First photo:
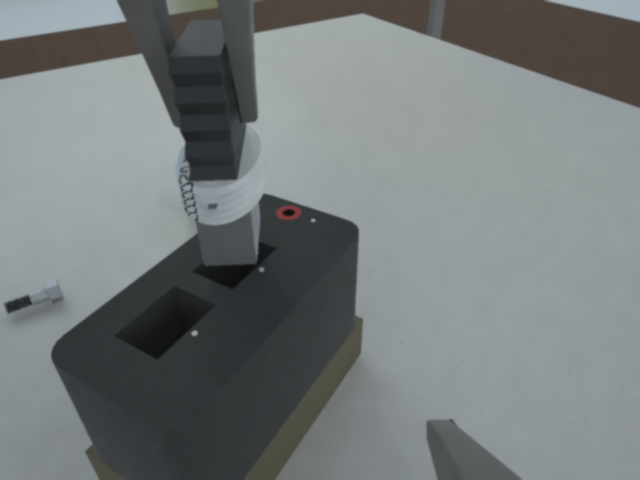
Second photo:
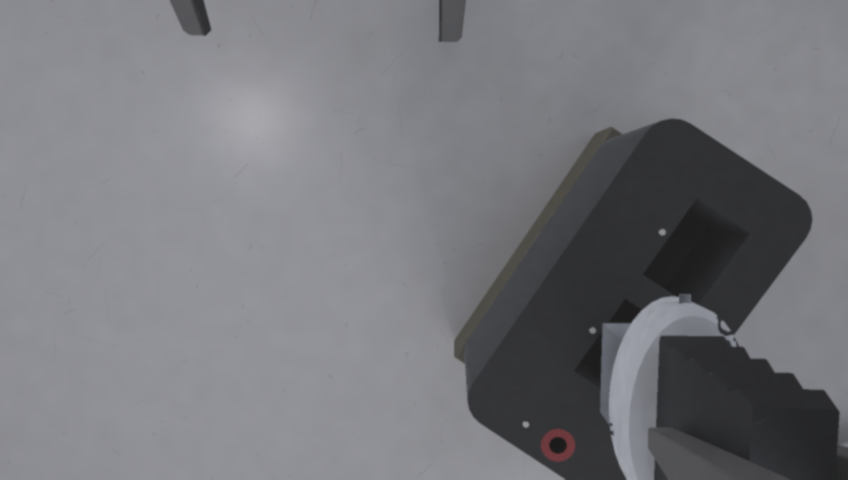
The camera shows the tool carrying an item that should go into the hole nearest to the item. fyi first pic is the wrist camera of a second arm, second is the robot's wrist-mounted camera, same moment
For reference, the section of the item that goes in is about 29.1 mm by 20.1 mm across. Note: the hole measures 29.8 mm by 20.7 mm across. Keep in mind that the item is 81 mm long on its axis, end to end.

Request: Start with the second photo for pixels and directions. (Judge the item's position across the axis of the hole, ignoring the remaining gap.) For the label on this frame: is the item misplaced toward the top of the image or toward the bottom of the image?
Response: Bottom

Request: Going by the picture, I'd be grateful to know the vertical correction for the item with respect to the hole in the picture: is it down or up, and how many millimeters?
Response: Up, 3.1 mm

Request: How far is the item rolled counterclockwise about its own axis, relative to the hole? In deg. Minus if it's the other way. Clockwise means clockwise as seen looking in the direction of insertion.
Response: 33

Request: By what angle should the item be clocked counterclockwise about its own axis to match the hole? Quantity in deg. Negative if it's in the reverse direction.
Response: -33

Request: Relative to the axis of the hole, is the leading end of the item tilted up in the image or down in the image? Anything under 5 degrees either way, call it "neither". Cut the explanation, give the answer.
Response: neither

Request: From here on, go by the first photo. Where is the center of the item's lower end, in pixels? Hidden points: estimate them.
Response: [234, 243]

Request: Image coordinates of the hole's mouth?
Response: [235, 259]

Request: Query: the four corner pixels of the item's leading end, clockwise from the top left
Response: [214, 224], [259, 222], [255, 263], [205, 265]

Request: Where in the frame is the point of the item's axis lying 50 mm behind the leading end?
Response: [217, 128]

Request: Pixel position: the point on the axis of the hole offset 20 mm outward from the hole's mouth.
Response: [230, 219]

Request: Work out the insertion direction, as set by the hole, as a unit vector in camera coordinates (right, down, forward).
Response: [0.01, 0.80, 0.60]

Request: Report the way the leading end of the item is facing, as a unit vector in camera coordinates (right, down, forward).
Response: [0.02, 0.80, 0.60]

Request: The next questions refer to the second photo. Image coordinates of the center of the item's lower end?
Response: [631, 366]

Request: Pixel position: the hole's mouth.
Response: [625, 351]

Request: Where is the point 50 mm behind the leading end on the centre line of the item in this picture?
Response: [704, 437]

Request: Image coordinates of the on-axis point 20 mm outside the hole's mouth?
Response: [646, 371]

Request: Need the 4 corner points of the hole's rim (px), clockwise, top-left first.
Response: [625, 298], [677, 332], [625, 404], [573, 370]

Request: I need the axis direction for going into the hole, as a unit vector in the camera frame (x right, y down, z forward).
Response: [0.06, -0.09, 0.99]

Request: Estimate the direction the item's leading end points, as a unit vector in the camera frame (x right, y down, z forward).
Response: [0.05, -0.09, 0.99]

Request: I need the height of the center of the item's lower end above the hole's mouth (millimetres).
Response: 6.0 mm

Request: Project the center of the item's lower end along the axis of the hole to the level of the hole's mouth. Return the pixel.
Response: [625, 361]

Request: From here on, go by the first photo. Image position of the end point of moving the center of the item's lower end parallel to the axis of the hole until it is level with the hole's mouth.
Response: [235, 254]
